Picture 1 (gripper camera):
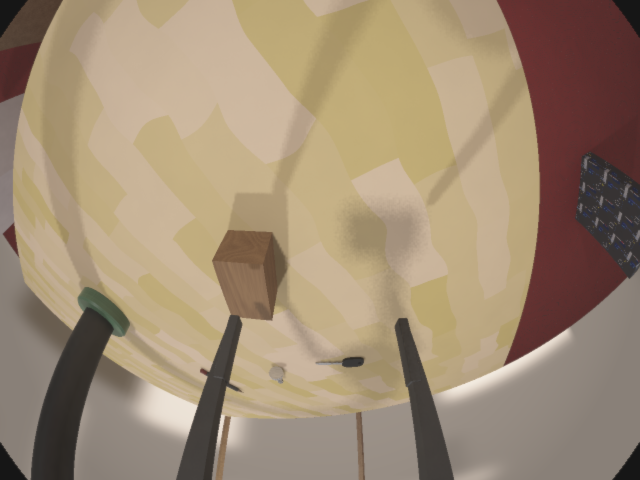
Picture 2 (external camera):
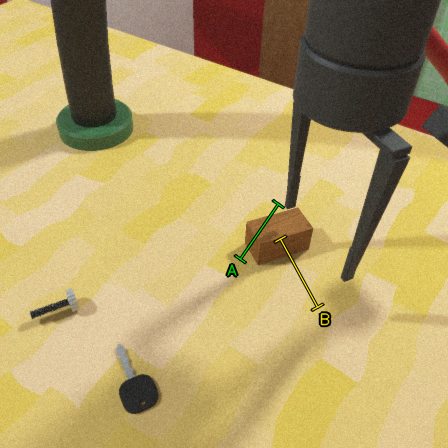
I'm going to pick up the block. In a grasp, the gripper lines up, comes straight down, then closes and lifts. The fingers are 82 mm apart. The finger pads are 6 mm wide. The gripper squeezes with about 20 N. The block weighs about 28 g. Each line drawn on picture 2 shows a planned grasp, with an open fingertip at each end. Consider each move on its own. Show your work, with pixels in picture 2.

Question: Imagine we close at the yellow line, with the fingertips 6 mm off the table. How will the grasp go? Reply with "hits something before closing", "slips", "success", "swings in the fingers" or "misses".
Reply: Open fingertips: (280, 239) and (317, 307)
Way in: a finger hits the block at (277, 219).
Answer: hits something before closing

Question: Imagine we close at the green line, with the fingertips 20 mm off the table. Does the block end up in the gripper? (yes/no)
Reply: Open fingertips: (240, 259) and (278, 204)
Way in: clear.
The fingers overlap it by 9 mm from their tips.
They meet a corner or a slope.
That's too steep for friction to hold.
Answer: no
